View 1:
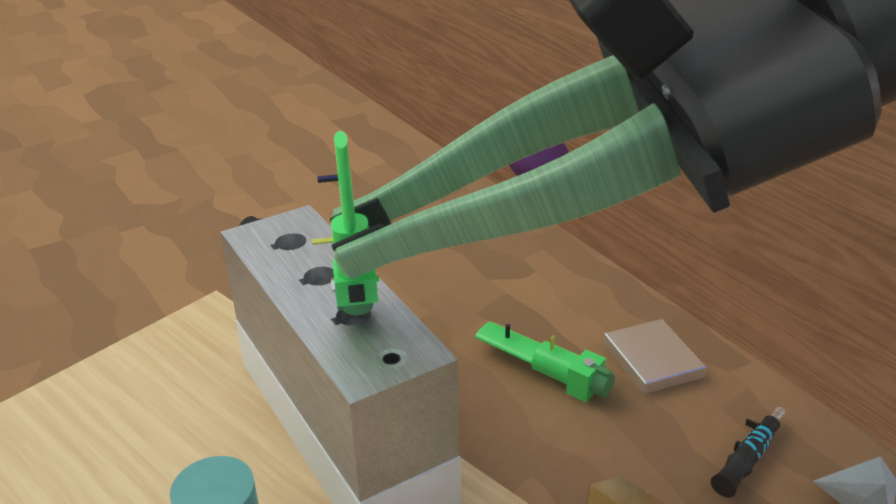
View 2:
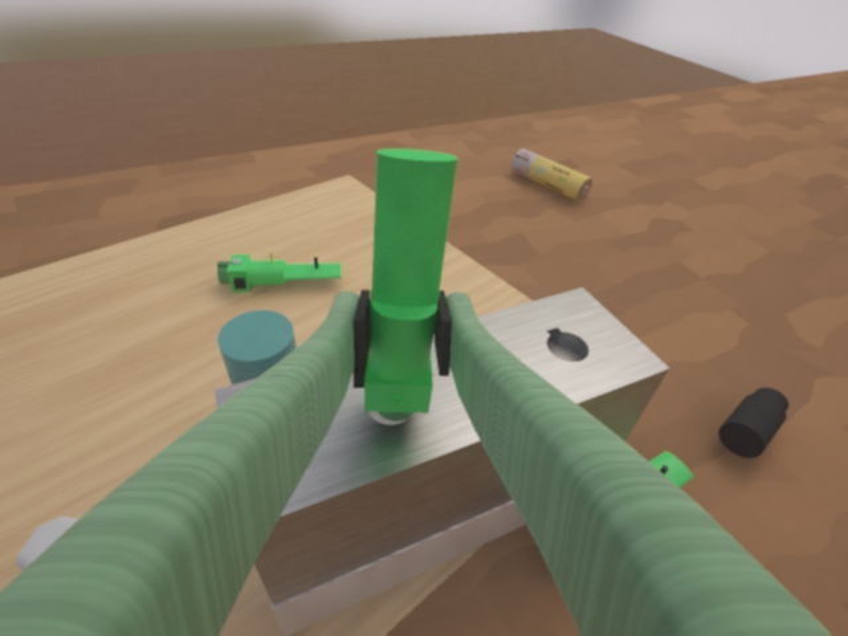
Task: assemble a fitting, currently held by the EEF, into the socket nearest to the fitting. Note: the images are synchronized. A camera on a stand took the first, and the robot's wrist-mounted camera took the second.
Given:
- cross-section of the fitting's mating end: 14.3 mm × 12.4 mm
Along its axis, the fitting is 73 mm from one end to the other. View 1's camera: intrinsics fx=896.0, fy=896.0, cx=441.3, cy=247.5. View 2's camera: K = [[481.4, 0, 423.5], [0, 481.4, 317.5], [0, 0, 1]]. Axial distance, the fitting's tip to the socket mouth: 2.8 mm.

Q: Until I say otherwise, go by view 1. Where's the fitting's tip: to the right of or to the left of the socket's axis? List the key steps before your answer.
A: Leading end at (358, 306), socket at (353, 314)
Gap along the axis ≈ 2.8 mm
Pushed straight in, it lands at (358, 312)
Its miss has a component of 5.2 px to the right
Scale that way ≈ 2.52 px/mm
Offset = 5.2 / 2.52 = 2.1 mm
=> right
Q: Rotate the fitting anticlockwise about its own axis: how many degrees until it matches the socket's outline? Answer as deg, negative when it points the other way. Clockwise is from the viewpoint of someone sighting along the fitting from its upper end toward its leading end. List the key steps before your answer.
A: Across its leading end, its midline runs from (341, 308) to (375, 304)
Matched to the socket, that would run from (342, 312) to (373, 301)
So it's rolled about 23° clockwise
=> 23
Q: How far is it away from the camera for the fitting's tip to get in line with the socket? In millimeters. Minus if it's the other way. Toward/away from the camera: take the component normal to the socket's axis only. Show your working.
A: View 1: leading end at (358, 306), socket at (353, 314)
View 2: leading end at (395, 404), socket at (391, 404)
Let g be the gap along the axis, d the offset away from view 1's camera, and s the offset to the right in view 1
s ≈ 2.0 mm
In view 1 it looks 3.0 mm out along the axis: 0.8 g + 0.61 d = 3.0
In view 2 it looks 1.3 mm across the axis (right is positive): 1.0 d - 0.01 s = 1.3
Solving: g = 2.7 mm, d = 1.3 mm
=> -1.3
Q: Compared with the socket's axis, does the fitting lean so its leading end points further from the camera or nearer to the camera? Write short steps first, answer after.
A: If it were straight, the fitting would be seen about 53° from end-on
It's seen about 55° from end-on
Its upper end leans 55 - 53 = 2° further from the camera, so its leading end points nearer to the camera
=> nearer
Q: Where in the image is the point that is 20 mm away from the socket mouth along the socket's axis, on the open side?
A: (349, 273)
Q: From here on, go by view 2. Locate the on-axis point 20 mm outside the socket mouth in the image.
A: (391, 357)
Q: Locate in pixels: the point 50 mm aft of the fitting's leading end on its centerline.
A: (408, 257)
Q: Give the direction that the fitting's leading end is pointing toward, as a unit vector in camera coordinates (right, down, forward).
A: [-0.09, 0.74, 0.66]
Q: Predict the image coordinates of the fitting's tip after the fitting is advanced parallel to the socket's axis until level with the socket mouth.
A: (395, 410)
